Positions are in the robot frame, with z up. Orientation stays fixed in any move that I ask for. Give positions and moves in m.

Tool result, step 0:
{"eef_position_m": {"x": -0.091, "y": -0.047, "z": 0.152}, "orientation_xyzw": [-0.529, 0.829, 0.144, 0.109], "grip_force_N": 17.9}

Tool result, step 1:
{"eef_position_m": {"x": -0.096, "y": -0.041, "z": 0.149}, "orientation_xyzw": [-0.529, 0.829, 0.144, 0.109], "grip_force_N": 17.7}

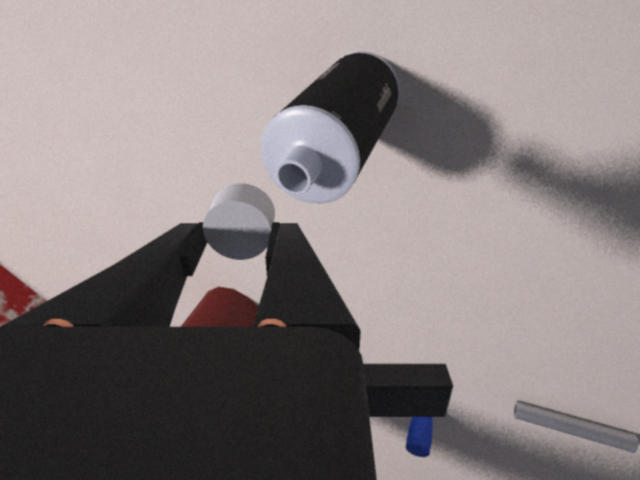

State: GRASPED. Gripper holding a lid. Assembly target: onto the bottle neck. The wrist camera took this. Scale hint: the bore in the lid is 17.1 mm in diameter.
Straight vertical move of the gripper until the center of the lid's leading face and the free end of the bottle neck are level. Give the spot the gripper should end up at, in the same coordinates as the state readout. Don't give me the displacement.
{"x": -0.096, "y": -0.041, "z": 0.114}
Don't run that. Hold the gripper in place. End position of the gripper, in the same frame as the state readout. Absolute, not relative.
{"x": -0.096, "y": -0.041, "z": 0.149}
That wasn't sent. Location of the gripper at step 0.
{"x": -0.091, "y": -0.047, "z": 0.152}
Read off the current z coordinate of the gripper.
0.149 m
